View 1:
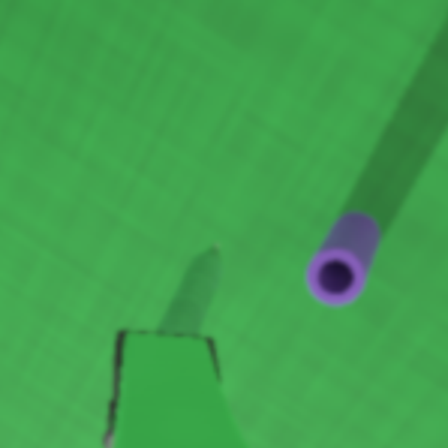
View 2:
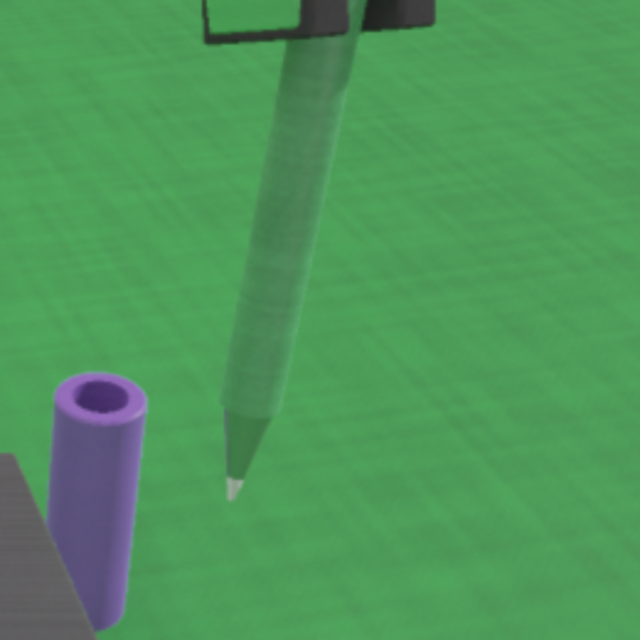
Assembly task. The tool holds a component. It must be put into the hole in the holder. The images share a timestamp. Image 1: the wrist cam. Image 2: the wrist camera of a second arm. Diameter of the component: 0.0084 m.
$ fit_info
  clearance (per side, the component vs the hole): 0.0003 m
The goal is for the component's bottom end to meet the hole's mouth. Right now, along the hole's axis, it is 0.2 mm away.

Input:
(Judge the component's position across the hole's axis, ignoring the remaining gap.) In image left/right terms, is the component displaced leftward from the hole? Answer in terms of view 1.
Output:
Yes
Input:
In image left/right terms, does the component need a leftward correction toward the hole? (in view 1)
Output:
No
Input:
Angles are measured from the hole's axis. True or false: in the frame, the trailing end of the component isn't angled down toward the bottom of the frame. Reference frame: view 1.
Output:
False
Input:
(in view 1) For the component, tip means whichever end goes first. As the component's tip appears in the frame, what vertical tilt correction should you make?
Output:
Tip tilted down
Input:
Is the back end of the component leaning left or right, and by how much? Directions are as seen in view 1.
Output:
Right, 3°
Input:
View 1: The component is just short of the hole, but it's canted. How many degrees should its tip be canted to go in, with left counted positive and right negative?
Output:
-3°
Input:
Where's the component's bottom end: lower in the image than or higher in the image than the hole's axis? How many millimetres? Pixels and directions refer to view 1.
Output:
Higher, 6.3 mm
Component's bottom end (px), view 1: (217, 244)
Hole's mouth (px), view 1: (335, 277)
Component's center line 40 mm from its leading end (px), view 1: (183, 318)
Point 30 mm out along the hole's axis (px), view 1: (318, 314)
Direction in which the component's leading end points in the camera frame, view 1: [0.20, -0.56, 0.81]
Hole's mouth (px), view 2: (100, 396)
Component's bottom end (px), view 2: (230, 499)
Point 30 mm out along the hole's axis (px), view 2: (115, 227)
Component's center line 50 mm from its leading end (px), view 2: (298, 159)
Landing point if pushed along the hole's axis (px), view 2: (230, 500)
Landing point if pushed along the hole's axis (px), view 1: (217, 244)
